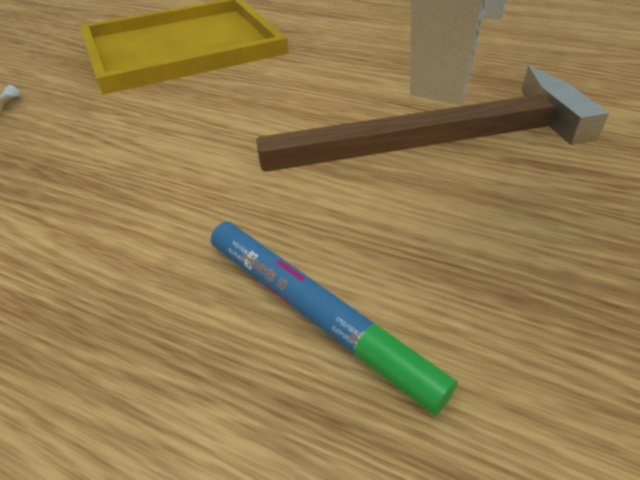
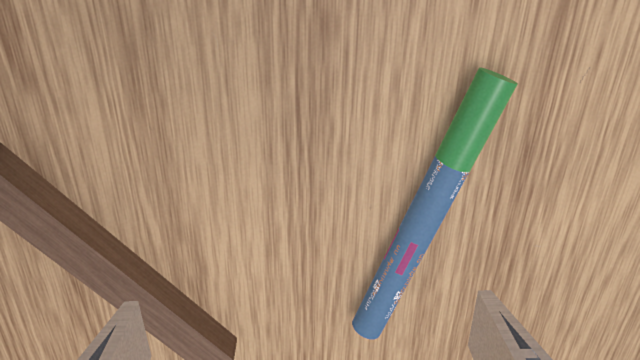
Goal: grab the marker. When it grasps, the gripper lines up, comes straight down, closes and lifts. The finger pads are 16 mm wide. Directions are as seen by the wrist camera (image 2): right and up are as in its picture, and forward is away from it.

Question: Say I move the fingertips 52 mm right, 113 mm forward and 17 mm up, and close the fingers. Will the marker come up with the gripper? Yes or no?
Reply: Yes

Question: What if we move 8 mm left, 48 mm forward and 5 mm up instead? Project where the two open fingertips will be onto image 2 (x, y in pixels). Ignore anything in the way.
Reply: [177, 267] and [401, 261]
